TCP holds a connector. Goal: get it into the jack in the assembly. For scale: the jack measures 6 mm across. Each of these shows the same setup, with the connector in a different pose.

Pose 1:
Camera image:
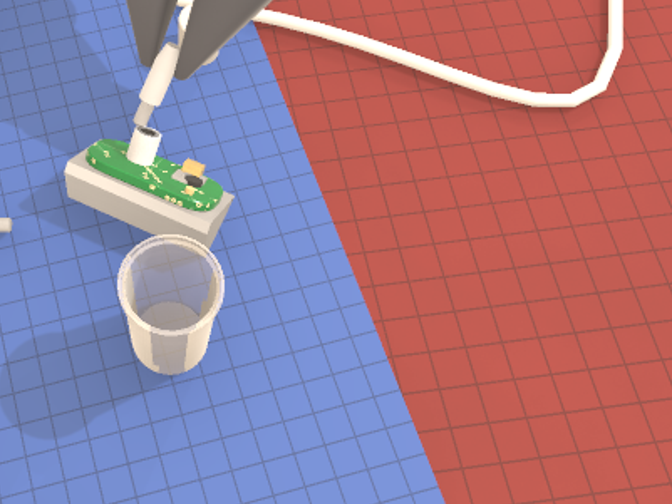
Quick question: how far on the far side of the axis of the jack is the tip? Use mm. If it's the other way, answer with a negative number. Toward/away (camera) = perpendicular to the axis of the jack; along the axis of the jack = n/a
1.3
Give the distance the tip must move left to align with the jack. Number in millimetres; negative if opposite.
-4.4
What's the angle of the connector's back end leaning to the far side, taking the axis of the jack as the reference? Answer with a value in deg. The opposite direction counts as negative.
-2
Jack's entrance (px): [148, 131]

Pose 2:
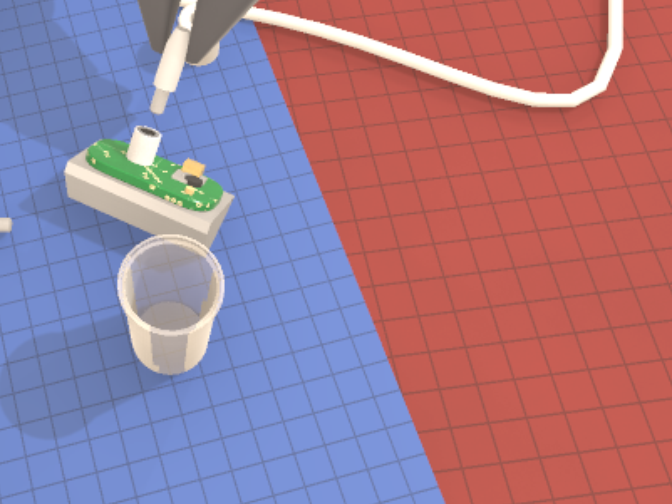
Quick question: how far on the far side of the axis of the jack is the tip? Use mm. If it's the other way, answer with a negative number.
-1.3
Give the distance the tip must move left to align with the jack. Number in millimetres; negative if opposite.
0.5
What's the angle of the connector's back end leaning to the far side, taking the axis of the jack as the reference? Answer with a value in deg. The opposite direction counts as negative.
-1
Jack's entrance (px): [148, 131]

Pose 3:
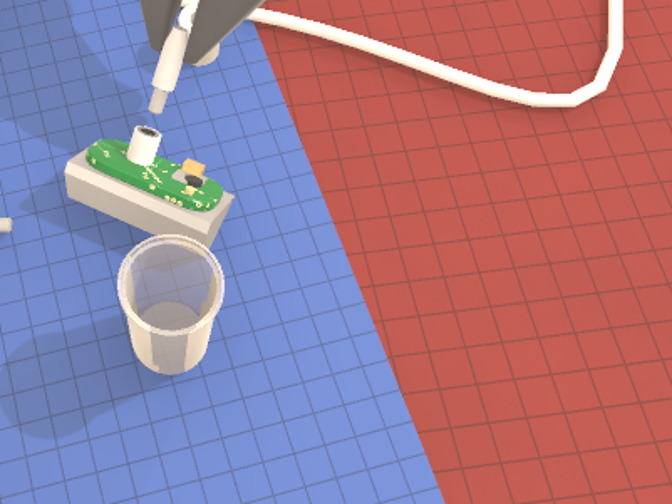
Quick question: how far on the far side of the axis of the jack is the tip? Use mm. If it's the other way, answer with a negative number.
0.0
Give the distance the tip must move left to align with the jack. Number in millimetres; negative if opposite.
0.0
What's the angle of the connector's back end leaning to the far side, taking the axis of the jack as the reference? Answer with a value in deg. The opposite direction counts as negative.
0
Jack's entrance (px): [148, 131]

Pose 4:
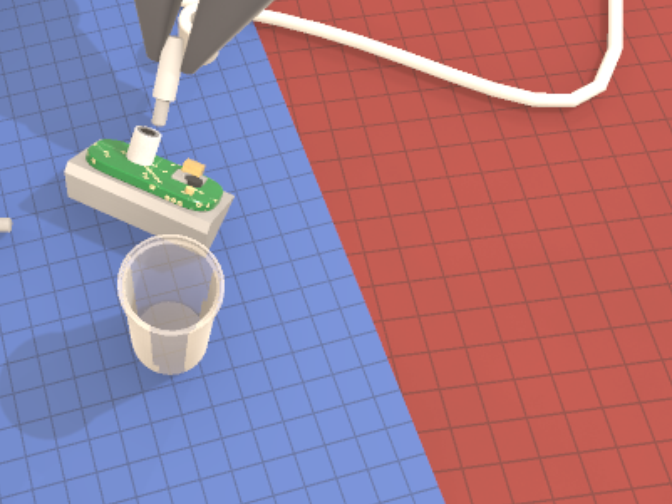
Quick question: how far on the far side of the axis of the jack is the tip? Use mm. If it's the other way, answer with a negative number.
-1.2
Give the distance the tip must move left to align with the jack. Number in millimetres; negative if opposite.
2.8
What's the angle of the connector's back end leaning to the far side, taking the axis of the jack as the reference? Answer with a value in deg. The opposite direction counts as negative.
7
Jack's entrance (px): [148, 131]

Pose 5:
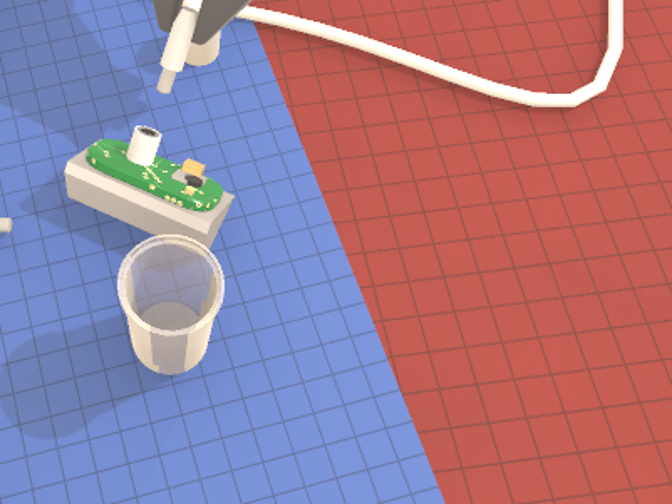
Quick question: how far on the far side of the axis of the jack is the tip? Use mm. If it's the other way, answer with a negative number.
3.7
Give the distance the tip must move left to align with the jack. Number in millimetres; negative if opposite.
0.6
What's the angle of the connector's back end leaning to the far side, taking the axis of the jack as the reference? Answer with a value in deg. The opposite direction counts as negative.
-3
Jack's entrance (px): [148, 131]

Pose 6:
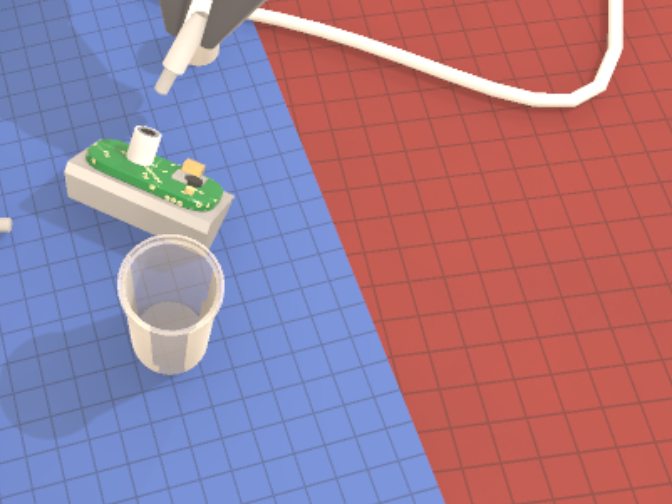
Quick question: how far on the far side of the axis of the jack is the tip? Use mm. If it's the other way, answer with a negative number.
-2.1
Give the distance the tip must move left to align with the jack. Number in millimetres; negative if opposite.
-0.4
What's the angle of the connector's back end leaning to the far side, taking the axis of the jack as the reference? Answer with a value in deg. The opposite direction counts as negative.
-2
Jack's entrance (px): [148, 131]

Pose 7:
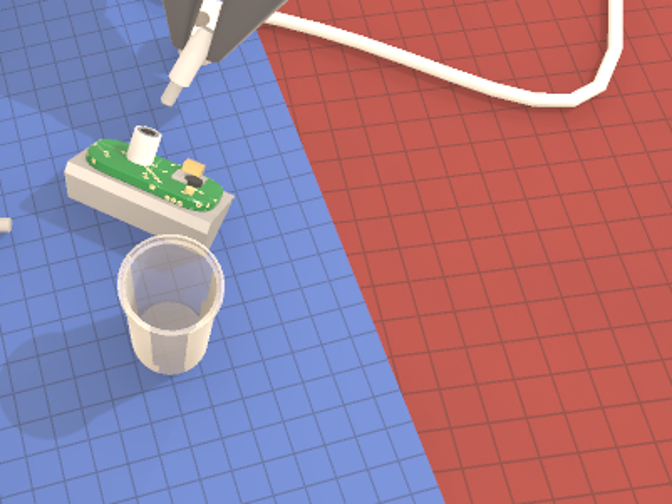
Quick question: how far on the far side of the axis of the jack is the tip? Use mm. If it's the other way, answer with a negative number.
6.8
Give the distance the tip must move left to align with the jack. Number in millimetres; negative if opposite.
3.1
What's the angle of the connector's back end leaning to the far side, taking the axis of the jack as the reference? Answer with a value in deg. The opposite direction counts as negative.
-4
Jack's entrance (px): [148, 131]
